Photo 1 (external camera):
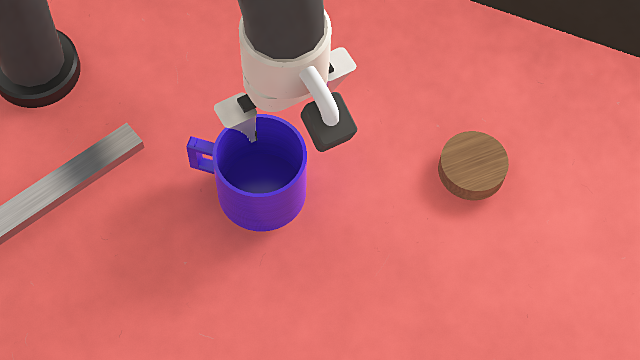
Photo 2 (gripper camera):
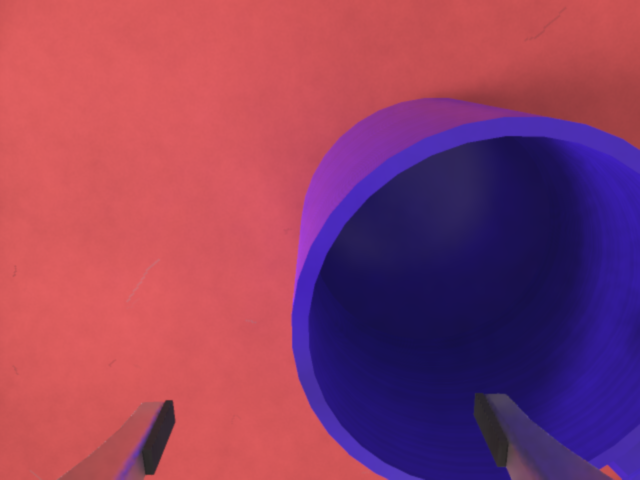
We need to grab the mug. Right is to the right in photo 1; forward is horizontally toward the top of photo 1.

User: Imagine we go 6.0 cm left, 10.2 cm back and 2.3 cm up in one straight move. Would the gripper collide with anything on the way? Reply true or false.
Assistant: false
